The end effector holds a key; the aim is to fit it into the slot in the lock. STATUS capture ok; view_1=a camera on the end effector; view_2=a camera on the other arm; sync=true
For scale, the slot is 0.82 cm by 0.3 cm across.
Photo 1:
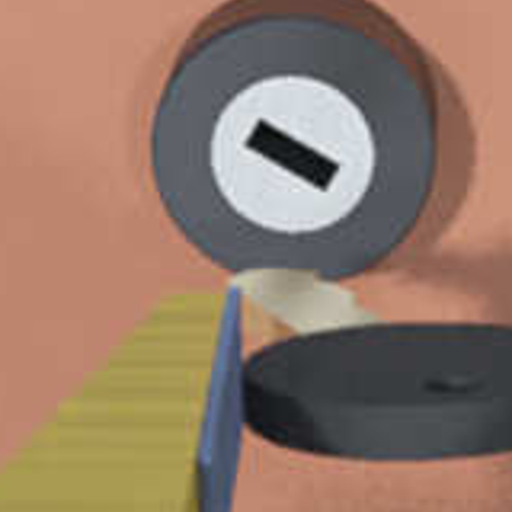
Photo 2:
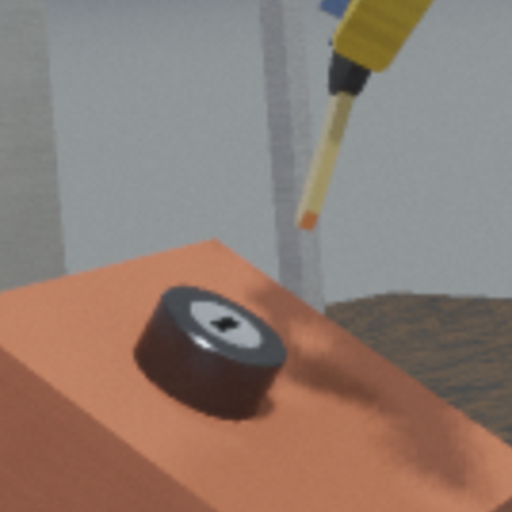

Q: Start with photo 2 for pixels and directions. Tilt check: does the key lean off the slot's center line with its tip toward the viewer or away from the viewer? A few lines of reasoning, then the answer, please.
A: If it were straight, the key would be seen about 72° from end-on
It's seen about 91° from end-on
Its tail end leans 91 - 72 = 19° away from the viewer, so its tip points toward the viewer
Answer: toward

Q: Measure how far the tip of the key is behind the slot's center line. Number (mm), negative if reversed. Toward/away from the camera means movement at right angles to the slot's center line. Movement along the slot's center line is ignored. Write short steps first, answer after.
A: Photo 2: tip at (303, 228), slot at (225, 324)
Photo 1: tip at (263, 285), slot at (292, 155)
Let g be the gap along the axis, d the offset away from photo 2's camera, and s the offset to the right in photo 2
s ≈ 3.8 mm
In photo 2 it looks 20.5 mm out along the axis: 0.93 g + 0.37 d = 20.5
In photo 1 it looks 0.0 mm across the axis (right is positive): 1.0 d = 0.0
Solving: g = 22.0 mm, d = 0.0 mm
Answer: 0.0

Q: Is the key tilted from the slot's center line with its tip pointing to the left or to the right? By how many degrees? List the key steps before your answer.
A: Tip at (303, 228)
20 mm back along its center line: (336, 116)
If it were straight, that would be at (358, 129)
The difference has a component of 25.8 px to the left
At about 5.93 px/mm, that's 25.8 / 5.93 = 4.4 mm
Its tail end leans asin(4.4 / 20) = 13° that way, so its tip points to the right
Answer: right, 13°

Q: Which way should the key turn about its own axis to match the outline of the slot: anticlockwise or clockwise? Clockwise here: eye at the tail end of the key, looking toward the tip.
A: clockwise
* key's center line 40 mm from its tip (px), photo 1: (445, 406)
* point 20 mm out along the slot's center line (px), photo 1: (275, 232)
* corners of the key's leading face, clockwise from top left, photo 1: (248, 270), (276, 268), (278, 300), (249, 302)
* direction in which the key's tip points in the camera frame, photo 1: [-0.35, -0.23, 0.91]
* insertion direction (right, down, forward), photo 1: [0.02, -0.39, 0.92]
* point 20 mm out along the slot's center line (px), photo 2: (278, 228)
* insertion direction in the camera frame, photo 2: [-0.47, 0.82, 0.32]
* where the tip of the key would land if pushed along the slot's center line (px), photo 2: (244, 334)
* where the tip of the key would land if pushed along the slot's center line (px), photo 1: (283, 195)

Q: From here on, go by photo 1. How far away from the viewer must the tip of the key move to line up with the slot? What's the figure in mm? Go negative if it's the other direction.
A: -3.8
